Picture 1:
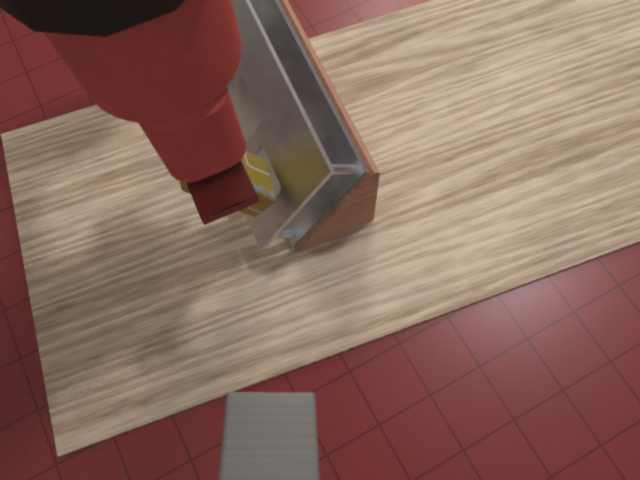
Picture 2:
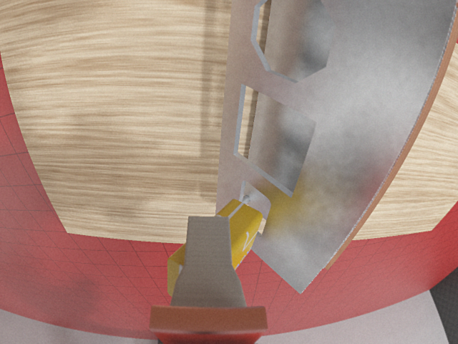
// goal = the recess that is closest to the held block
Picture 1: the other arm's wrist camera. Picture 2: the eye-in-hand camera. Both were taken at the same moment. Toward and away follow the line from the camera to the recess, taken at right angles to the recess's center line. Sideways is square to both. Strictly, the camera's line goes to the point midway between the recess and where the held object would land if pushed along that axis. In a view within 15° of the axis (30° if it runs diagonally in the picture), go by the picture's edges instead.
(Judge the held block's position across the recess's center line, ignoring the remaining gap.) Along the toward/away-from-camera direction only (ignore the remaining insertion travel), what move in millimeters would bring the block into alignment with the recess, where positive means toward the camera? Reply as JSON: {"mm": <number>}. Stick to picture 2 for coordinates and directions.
{"mm": 7.0}
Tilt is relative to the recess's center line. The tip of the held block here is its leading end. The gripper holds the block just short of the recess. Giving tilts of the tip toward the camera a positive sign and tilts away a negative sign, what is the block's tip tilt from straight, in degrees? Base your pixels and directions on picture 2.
-17°
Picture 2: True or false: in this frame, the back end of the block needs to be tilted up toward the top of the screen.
True
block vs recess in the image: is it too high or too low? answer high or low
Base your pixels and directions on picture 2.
low
